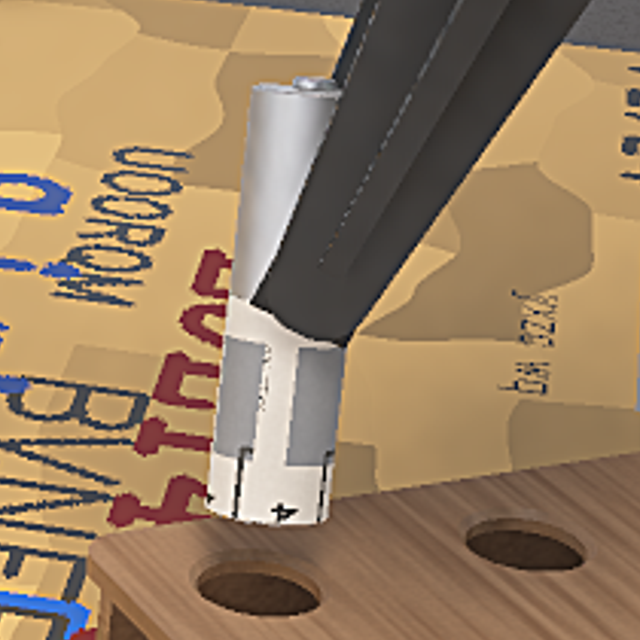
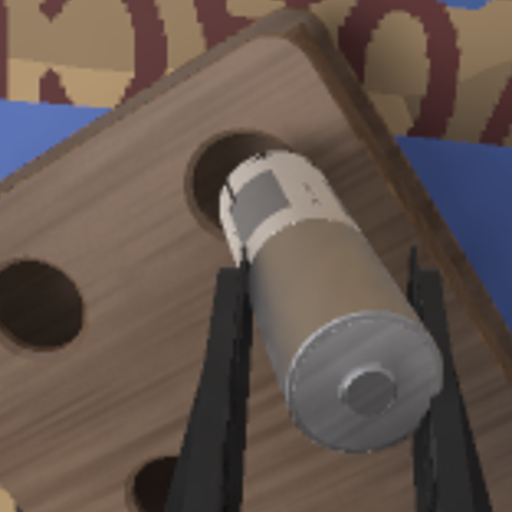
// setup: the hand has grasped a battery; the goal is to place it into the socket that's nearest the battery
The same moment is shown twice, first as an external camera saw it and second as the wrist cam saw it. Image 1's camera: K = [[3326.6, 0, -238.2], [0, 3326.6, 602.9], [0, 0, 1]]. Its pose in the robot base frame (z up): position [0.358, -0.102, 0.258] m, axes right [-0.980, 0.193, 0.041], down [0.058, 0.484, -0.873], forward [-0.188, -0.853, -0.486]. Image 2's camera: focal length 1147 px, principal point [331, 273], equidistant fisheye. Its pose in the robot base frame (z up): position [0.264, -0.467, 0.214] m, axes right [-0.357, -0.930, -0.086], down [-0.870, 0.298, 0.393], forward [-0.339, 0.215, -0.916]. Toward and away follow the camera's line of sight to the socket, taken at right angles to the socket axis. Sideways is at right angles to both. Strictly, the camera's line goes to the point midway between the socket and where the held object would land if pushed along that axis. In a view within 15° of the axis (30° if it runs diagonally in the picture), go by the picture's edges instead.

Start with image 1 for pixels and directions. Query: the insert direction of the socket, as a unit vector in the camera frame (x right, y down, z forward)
[-0.04, 0.87, 0.49]
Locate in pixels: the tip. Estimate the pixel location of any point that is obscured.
[265, 514]
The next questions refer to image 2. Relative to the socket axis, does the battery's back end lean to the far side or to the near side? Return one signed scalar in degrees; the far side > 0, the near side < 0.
-7
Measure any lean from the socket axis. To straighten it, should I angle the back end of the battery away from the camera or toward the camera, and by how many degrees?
Away from the camera, 7 degrees
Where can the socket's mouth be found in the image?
[245, 188]
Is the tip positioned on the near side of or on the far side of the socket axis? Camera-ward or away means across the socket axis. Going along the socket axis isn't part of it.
Near side
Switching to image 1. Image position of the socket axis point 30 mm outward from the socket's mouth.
[289, 351]
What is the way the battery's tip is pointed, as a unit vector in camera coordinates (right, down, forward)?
[-0.08, 0.97, 0.21]
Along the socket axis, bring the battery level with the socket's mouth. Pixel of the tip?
[259, 563]
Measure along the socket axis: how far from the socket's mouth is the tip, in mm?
6.5 mm
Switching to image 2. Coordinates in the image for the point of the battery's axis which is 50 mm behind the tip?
[366, 386]
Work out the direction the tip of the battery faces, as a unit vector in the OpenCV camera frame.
[-0.20, -0.38, 0.90]
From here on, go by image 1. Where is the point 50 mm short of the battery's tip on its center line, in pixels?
[314, 89]
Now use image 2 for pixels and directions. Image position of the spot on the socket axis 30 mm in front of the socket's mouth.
[202, 277]
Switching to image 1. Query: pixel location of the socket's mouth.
[259, 582]
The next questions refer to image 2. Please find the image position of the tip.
[274, 204]
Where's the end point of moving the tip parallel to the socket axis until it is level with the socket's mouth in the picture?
[281, 187]
